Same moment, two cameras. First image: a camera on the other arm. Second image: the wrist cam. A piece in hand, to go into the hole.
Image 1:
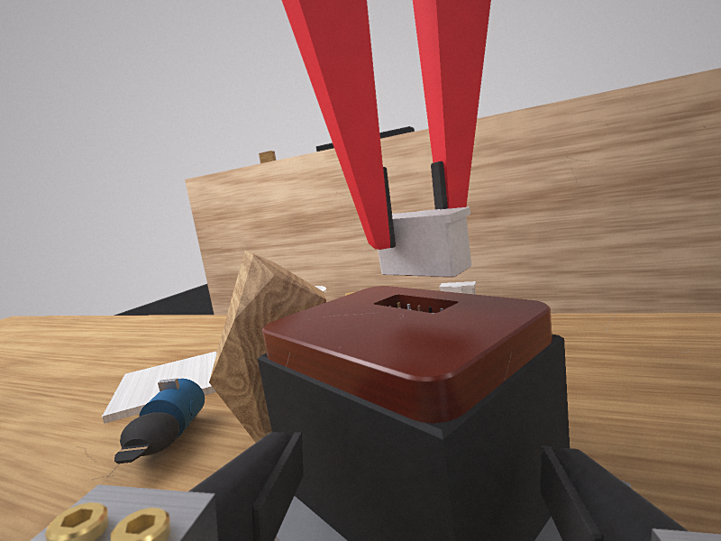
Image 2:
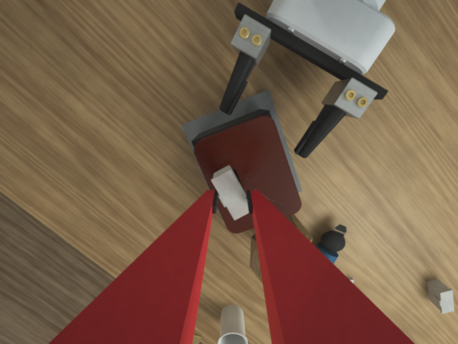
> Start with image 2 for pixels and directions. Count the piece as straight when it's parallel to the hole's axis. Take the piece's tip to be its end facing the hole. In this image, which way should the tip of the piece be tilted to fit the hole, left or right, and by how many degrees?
Right, 2 degrees

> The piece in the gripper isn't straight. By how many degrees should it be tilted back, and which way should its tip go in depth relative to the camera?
2°, tip toward the camera

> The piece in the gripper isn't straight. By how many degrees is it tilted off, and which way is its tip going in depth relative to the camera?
2°, tip away from the camera

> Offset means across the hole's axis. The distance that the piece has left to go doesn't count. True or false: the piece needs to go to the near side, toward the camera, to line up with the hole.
False

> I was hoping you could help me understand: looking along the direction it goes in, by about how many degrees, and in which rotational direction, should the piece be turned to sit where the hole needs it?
7° clockwise

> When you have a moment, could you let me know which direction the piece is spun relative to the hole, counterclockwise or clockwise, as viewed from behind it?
Counterclockwise

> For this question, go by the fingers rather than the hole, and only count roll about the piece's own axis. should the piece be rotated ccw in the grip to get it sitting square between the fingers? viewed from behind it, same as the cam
no

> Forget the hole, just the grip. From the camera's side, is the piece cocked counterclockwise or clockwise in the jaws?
counterclockwise
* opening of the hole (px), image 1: (414, 302)
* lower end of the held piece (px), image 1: (425, 270)
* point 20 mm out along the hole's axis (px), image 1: (406, 236)
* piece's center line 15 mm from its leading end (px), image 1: (418, 218)
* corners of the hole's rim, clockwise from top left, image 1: (371, 304), (396, 294), (460, 301), (435, 313)
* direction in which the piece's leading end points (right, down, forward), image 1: [0.17, 0.96, 0.22]
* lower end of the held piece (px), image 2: (231, 186)
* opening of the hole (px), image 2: (233, 189)
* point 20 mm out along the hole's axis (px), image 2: (234, 201)
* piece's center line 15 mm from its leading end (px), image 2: (232, 195)
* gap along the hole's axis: 10.2 mm
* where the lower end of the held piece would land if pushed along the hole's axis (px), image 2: (230, 181)
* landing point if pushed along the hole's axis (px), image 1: (429, 305)
